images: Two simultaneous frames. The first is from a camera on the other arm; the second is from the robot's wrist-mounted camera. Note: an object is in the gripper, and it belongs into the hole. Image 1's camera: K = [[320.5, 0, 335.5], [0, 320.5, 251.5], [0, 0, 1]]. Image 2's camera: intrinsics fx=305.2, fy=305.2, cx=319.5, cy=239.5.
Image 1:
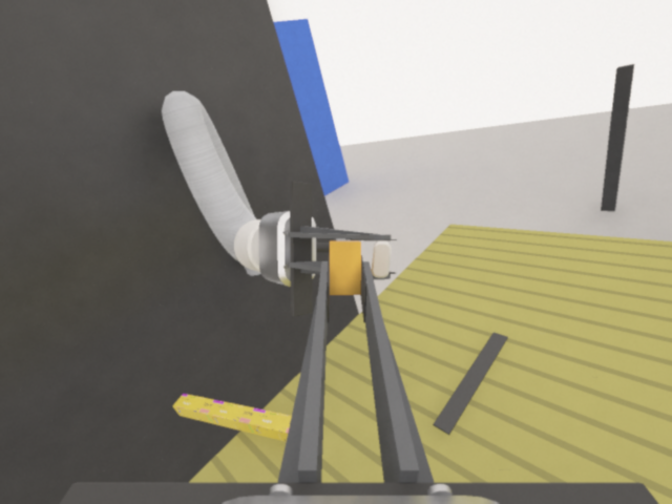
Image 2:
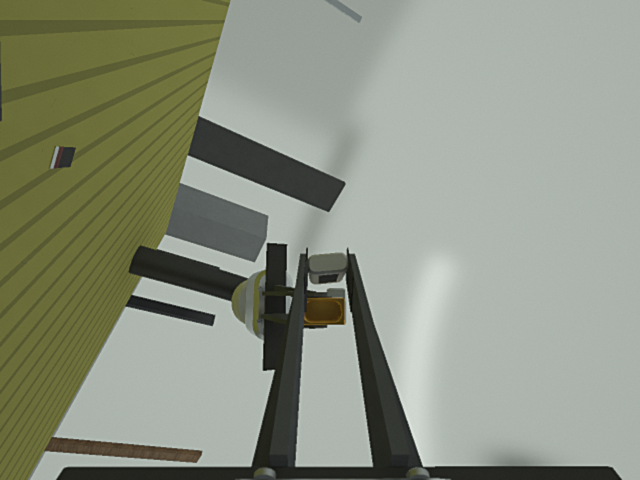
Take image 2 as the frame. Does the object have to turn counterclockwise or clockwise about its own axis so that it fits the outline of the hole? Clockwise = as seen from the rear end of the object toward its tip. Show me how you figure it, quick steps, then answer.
Across its tip, its midline runs from (310, 277) to (341, 274)
Matched to the hole, that would run from (310, 275) to (341, 275)
So it's rolled about 6° counterclockwise
Answer: Clockwise

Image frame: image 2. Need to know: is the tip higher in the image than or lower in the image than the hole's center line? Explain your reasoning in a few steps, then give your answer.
Tip at (326, 275), hole at (322, 311)
Gap along the axis ≈ 0.8 mm
Pushed straight in, it lands at (326, 275)
Its miss has a component of 35.9 px toward the top of the picture
Scale that way ≈ 1.5 px/mm
Offset = 35.9 / 1.5 = 23.9 mm
Answer: Higher

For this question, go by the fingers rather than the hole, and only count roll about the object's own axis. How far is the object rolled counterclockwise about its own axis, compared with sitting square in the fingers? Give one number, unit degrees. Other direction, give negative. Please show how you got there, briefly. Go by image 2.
Across its tip, its midline runs from (310, 277) to (341, 274)
Square in the fingers, that would run from (310, 275) to (341, 275)
So it's rolled about 6° counterclockwise
Answer: 6

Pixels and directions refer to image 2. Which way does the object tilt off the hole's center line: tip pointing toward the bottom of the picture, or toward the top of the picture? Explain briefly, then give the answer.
Tip at (326, 275)
30 mm back along its center line: (327, 266)
If it were straight, that would be at (327, 272)
The difference has a component of 6.5 px toward the top of the picture
At about 1.72 px/mm, that's 6.5 / 1.72 = 3.8 mm
Its rear end leans asin(3.8 / 30) = 7° that way, so its tip points toward the bottom of the picture
Answer: Down
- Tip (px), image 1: (381, 260)
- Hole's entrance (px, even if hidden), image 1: (344, 263)
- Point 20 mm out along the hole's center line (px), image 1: (343, 260)
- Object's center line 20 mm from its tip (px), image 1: (380, 257)
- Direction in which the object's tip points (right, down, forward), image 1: [-0.13, 0.07, -0.99]
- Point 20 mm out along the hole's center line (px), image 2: (323, 313)
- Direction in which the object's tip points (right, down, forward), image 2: [-0.01, 0.29, 0.96]
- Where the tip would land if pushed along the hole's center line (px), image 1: (381, 260)

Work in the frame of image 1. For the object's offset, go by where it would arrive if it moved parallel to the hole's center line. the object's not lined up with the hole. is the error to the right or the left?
to the right

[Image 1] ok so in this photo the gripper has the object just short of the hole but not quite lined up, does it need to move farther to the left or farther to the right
farther to the left

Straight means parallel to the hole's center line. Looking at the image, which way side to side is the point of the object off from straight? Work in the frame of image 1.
Left
